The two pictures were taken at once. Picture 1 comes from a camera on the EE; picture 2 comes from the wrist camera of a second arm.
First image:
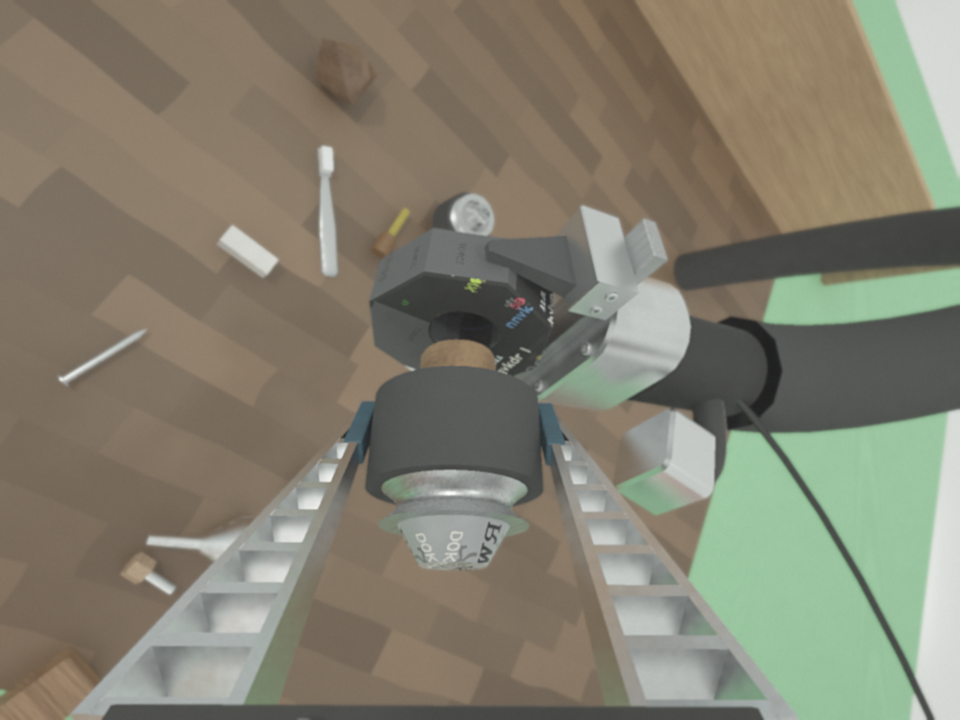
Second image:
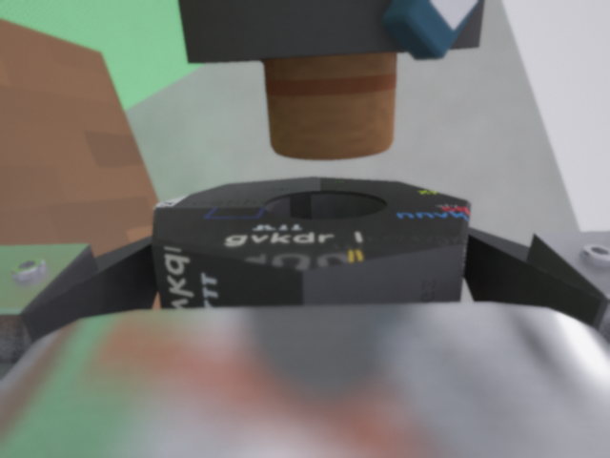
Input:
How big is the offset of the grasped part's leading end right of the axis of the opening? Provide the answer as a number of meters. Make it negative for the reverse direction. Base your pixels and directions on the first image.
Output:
-0.0010
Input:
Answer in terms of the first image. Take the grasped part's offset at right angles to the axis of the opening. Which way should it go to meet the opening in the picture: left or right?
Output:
Right
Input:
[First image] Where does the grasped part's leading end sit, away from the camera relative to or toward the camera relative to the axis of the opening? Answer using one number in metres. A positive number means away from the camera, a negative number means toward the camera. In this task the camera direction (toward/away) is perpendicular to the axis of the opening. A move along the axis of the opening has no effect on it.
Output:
-0.0021
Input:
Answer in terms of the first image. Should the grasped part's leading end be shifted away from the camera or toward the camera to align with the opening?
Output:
away
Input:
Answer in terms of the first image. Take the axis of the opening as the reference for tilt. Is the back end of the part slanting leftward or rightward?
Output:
It slants rightward.
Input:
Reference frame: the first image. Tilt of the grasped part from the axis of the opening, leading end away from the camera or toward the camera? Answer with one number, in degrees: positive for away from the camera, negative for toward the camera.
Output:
-4
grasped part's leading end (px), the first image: (458, 358)
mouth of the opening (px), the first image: (464, 334)
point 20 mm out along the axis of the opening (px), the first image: (458, 380)
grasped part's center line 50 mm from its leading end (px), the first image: (454, 501)
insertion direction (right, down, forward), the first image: [0.10, -0.82, 0.57]
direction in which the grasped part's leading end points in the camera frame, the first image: [0.01, -0.86, 0.51]
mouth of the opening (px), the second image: (324, 202)
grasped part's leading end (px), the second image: (331, 146)
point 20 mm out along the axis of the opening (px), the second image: (324, 108)
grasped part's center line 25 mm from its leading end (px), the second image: (328, 15)
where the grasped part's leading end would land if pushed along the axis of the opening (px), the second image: (331, 200)
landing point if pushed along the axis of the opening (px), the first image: (461, 331)
